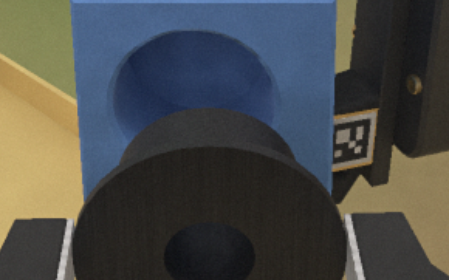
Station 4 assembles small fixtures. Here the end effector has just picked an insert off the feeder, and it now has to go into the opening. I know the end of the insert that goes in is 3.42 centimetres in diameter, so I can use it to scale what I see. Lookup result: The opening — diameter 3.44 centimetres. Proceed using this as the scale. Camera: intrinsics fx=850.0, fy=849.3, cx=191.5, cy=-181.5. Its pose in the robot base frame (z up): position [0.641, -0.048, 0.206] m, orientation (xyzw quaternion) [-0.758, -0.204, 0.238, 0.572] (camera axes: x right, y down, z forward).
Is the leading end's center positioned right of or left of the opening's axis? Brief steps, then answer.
Leading end at (207, 183), opening at (193, 106)
Gap along the axis ≈ 21.3 mm
Pushed straight in, it lands at (210, 113)
Its miss has a component of 17.0 px right
Scale that way ≈ 4.76 px/mm
Offset = 17.0 / 4.76 = 3.6 mm
So: right
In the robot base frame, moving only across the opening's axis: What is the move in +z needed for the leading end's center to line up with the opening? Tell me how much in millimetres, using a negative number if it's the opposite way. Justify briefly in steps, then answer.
Move right ≈ -3.6 mm, along [0.82, 0.55, -0.17]
Move away from the camera ≈ -1.5 mm, along [-0.16, -0.06, -0.99]
z: -3.6 × -0.17 + -1.5 × -0.99 = 2.1 mm
So: +2.1
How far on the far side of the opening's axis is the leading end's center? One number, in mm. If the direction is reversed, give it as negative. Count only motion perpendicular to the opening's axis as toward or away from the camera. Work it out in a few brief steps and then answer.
Leading end at (207, 183), opening at (193, 106)
Gap along the axis ≈ 21.3 mm
Pushed straight in, it lands at (210, 113)
Its miss has a component of 6.2 px away from the camera
Scale that way ≈ 4.12 px/mm
Offset = 6.2 / 4.12 = 1.5 mm
So: +1.5
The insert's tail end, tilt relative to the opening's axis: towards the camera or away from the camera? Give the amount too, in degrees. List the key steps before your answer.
Leading end at (207, 183)
10 mm back along its center line: (208, 225)
If it were straight, that would be at (206, 222)
The difference has a component of 2.9 px away from the camera
At about 4.73 px/mm, that's 2.9 / 4.73 = 0.6 mm
Its tail end leans asin(0.6 / 10) = 3° that way, so its leading end points towards the camera
So: 3 deg away
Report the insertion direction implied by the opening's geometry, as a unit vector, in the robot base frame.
[-0.55, 0.84, 0.04]
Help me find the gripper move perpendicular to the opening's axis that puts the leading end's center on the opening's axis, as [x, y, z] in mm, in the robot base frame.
[-2.7, -1.9, 2.1]
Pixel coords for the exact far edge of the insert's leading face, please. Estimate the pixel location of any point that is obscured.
(203, 253)
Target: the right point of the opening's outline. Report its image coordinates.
(275, 111)
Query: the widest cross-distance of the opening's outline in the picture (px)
163
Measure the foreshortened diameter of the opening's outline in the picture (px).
141
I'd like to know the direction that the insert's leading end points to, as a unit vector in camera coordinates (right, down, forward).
[0.00, -0.34, 0.94]
